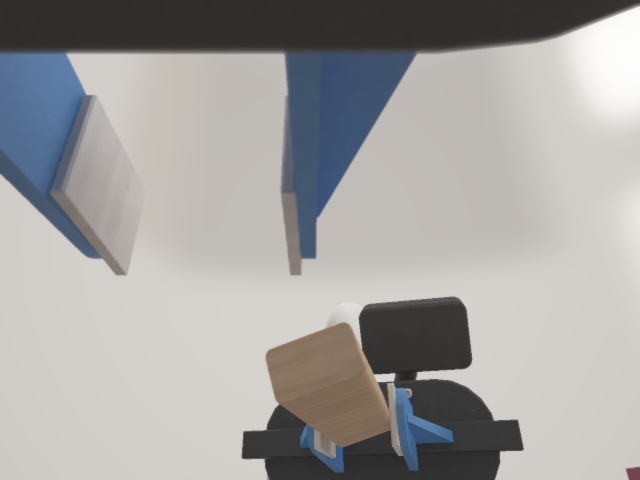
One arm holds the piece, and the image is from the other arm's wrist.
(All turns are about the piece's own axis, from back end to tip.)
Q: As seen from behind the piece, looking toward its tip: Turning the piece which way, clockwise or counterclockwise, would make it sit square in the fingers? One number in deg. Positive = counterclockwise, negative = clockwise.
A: 17

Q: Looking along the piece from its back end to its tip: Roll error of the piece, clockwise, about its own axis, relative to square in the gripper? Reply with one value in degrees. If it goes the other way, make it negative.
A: 17

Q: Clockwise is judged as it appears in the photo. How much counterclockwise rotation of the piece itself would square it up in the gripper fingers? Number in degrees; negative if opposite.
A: -17
